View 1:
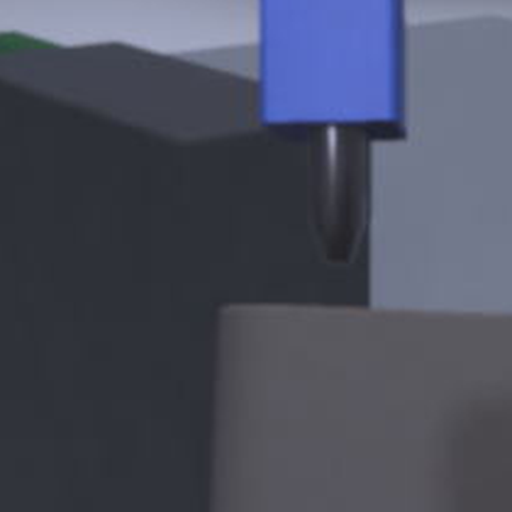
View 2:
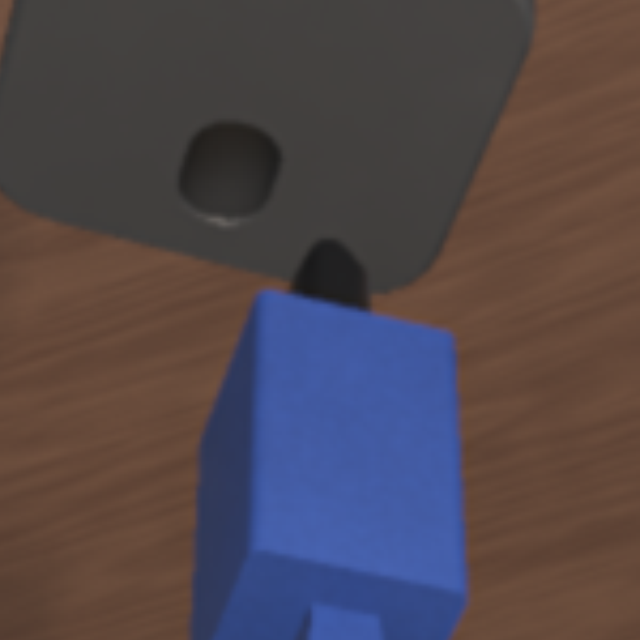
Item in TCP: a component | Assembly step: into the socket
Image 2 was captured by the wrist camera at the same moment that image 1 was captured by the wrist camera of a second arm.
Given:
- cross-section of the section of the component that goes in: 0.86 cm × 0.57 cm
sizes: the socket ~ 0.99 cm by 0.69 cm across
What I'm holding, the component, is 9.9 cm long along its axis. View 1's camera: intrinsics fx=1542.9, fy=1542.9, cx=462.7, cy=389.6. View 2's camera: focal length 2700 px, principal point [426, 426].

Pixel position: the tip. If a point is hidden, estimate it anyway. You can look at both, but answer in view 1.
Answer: [338, 263]

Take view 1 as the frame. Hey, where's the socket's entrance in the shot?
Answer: [408, 328]

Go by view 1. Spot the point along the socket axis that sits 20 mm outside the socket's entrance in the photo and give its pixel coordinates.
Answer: [415, 143]

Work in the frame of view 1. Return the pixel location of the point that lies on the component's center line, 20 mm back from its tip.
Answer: [335, 77]

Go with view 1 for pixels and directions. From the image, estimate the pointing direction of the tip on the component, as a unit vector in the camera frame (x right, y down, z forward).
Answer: [0.01, 1.00, 0.02]

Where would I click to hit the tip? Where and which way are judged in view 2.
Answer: [325, 260]

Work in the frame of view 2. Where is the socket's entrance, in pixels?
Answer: [229, 173]

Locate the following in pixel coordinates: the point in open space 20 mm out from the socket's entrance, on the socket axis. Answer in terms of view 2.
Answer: [203, 363]

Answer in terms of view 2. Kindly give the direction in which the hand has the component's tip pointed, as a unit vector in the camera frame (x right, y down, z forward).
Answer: [-0.03, -0.69, 0.72]

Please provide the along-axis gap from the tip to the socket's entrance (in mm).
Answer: 6.7 mm

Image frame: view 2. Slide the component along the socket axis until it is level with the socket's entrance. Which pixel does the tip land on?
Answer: [331, 198]

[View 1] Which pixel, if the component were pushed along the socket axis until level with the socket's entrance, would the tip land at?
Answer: [335, 325]

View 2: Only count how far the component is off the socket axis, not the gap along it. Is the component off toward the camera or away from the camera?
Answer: away from the camera

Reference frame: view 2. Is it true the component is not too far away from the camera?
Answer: No

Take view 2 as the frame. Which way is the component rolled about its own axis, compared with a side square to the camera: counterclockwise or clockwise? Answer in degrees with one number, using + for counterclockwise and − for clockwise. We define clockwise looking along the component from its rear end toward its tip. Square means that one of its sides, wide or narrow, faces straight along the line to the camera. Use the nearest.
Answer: -17

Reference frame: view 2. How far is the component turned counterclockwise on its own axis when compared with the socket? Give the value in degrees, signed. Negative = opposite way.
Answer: -1

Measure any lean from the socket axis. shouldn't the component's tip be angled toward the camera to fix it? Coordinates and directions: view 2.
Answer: yes

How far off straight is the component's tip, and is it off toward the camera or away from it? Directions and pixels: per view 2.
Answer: 3°, away from the camera

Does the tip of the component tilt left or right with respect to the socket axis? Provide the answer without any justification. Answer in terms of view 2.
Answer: Left

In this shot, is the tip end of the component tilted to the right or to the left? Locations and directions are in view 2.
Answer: It's tilted to the left.
